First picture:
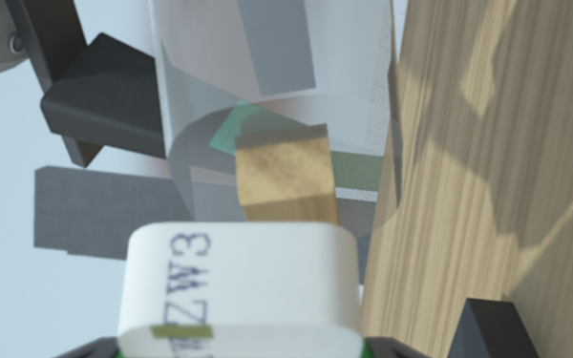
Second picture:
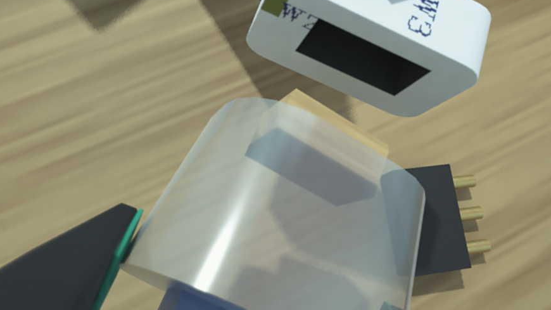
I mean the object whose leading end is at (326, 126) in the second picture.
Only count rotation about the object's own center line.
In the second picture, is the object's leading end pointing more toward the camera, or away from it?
away
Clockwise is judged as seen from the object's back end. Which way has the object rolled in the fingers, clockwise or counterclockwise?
clockwise
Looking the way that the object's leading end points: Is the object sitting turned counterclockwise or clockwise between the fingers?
clockwise
